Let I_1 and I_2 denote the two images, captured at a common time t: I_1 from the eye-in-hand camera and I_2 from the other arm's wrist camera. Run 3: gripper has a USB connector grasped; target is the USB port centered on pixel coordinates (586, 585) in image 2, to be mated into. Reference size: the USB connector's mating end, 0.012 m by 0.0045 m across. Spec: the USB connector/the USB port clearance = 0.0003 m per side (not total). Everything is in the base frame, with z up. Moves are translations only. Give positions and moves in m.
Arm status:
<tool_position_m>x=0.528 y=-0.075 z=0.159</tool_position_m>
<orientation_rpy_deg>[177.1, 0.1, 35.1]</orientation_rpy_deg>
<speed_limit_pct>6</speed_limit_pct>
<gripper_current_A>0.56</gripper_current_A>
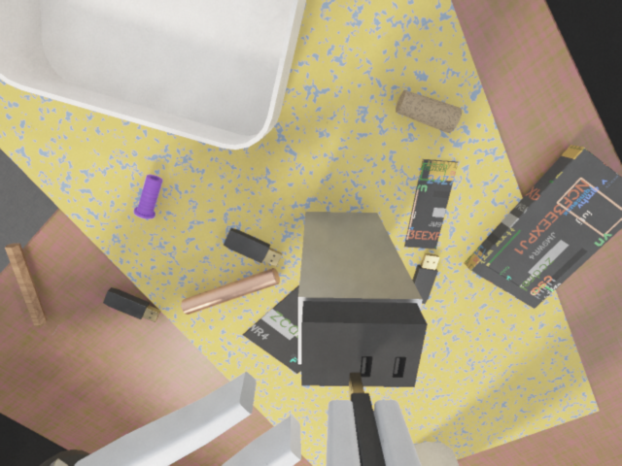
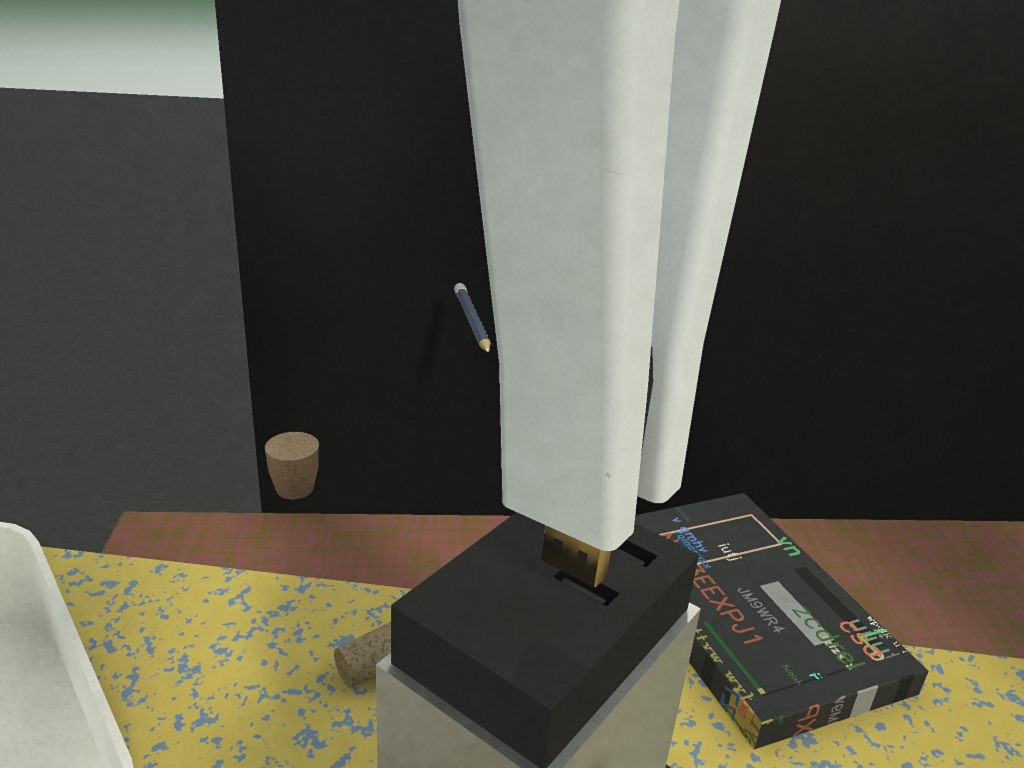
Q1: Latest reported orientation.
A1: [177.1, 0.1, 35.1]
